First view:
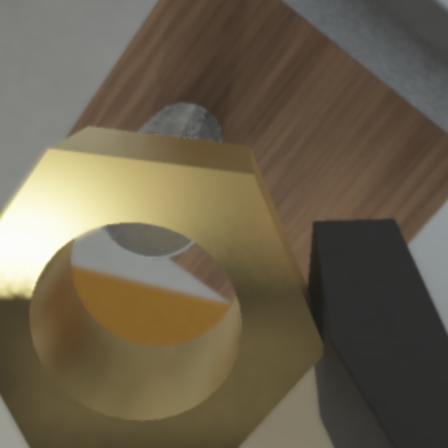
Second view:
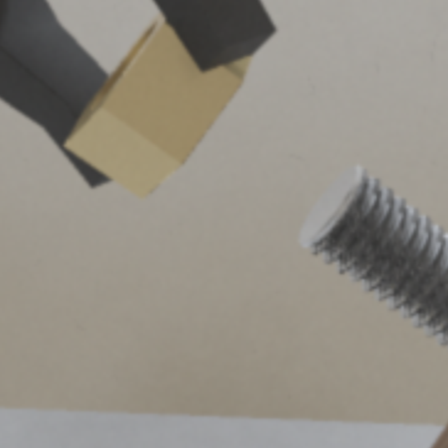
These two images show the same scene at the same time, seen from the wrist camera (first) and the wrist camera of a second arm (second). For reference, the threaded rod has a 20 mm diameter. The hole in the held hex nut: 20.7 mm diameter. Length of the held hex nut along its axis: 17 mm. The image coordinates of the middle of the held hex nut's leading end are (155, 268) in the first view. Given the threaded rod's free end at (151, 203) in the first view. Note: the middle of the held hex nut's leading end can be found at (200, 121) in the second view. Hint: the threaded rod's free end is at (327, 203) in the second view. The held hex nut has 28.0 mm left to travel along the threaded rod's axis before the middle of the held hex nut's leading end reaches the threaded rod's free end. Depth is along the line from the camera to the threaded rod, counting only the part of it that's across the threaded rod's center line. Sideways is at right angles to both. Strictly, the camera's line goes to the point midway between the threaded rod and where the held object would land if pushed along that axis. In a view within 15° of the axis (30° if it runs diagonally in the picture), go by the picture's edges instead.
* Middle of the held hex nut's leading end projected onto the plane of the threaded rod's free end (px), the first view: (175, 211)
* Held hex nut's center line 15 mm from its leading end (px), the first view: (137, 317)
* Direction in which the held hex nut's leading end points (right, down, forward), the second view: [0.74, 0.55, 0.39]
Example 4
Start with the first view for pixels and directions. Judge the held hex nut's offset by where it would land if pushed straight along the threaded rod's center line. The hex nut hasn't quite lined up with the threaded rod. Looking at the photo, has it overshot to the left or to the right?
It has overshot to the right.
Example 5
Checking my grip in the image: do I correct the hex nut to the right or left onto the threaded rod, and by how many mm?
Left, 4.1 mm
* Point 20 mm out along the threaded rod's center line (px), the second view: (243, 141)
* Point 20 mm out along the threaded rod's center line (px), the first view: (132, 238)
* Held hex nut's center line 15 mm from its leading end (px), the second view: (133, 72)
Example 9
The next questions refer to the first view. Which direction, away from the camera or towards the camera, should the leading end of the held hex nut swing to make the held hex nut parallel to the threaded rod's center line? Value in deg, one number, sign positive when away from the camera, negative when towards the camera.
0
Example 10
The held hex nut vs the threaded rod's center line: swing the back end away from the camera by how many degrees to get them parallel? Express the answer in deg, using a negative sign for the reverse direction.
0
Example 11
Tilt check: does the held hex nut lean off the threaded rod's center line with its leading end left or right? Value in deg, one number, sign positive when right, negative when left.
0
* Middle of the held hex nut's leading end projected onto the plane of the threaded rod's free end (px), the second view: (319, 207)
